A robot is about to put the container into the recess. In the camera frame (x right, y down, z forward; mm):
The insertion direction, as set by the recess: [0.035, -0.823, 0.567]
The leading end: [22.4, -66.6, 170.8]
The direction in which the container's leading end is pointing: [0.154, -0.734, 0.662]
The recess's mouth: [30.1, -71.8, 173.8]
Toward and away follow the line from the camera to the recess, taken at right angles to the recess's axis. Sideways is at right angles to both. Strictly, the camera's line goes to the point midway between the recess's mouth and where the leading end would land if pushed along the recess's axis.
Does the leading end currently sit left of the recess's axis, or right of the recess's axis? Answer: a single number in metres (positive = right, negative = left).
-0.007
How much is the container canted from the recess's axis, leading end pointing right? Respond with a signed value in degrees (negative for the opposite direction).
5
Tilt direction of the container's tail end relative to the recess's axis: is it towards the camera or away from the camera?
towards
